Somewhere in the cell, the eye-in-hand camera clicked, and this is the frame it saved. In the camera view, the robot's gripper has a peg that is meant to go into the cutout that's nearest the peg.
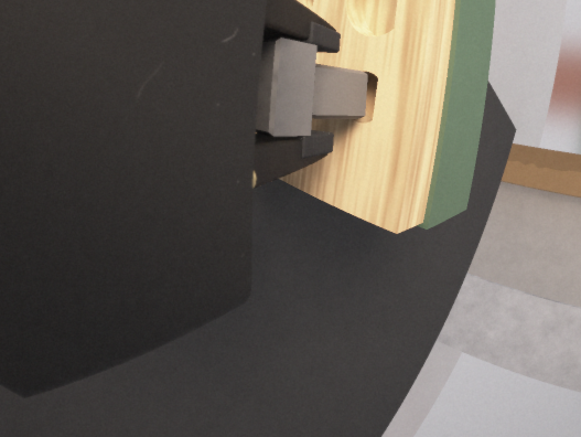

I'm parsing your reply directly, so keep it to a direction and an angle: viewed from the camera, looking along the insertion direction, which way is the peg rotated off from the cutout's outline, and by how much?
counterclockwise 6°
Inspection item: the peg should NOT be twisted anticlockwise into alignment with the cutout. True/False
True
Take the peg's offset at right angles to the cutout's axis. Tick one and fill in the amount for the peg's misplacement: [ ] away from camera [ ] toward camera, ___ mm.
Away from camera, 2 mm
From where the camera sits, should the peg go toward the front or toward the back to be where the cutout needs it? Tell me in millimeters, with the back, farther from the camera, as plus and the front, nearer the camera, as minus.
-2 mm
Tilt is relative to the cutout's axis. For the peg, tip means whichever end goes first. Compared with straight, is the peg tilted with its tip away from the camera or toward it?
It's tilted with its tip away from the camera.
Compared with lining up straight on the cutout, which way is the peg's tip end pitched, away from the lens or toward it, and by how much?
Away from the lens, 2°
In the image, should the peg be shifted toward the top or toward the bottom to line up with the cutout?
Toward the bottom
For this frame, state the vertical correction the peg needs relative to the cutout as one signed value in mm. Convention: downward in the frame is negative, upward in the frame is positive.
-1 mm
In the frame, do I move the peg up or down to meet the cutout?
down
